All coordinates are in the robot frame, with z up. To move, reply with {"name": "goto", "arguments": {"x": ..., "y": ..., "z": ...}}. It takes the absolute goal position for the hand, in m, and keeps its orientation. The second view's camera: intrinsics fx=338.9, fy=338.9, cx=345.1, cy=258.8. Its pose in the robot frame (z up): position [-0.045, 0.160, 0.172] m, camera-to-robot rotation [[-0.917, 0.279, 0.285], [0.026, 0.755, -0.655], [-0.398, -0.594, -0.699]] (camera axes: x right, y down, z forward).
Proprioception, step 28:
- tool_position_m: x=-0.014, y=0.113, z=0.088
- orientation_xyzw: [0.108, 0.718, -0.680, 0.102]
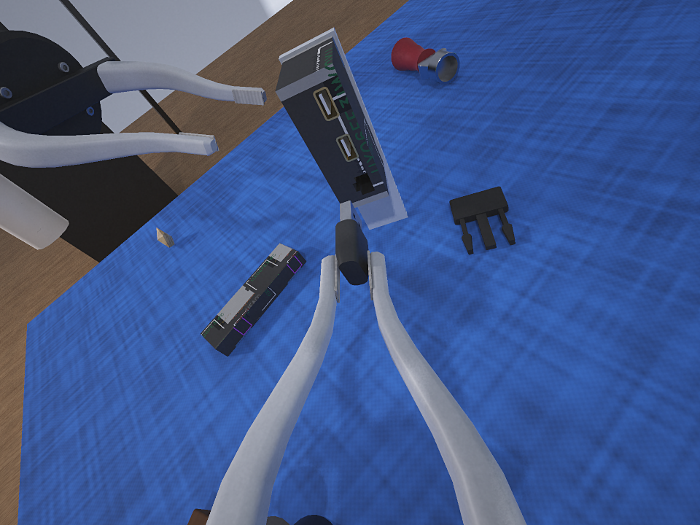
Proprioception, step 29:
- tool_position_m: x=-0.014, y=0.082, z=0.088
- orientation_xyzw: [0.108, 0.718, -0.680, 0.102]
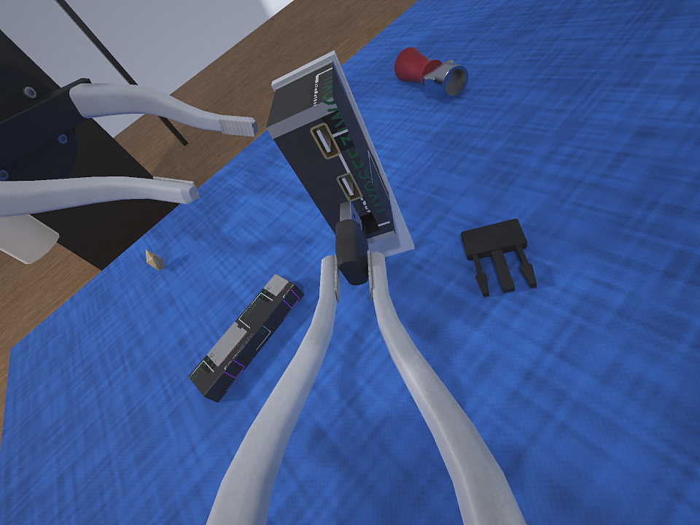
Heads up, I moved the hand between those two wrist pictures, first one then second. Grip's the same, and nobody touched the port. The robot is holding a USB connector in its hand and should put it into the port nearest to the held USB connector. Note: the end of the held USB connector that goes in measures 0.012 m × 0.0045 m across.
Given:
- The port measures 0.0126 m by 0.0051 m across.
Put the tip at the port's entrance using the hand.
{"name": "goto", "arguments": {"x": -0.014, "y": 0.066, "z": 0.088}}

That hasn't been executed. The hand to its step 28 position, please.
{"name": "goto", "arguments": {"x": -0.014, "y": 0.113, "z": 0.088}}
